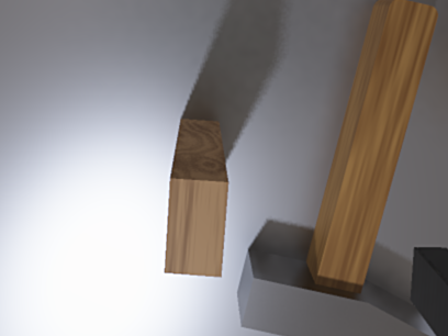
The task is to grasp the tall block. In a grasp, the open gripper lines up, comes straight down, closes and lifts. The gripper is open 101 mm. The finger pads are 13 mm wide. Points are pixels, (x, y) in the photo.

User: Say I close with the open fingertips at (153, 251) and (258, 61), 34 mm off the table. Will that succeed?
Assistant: Yes.
